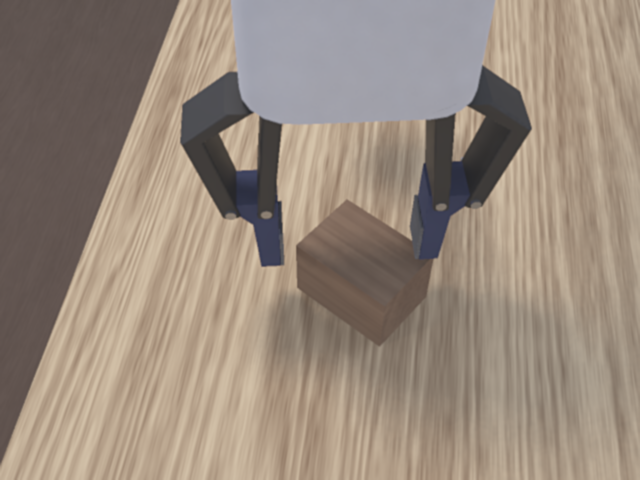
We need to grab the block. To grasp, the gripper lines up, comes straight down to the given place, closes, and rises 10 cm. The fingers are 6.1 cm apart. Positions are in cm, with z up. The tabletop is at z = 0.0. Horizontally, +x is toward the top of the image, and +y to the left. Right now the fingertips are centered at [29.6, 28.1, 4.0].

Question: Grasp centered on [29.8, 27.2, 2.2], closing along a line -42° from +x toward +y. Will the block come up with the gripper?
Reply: Yes
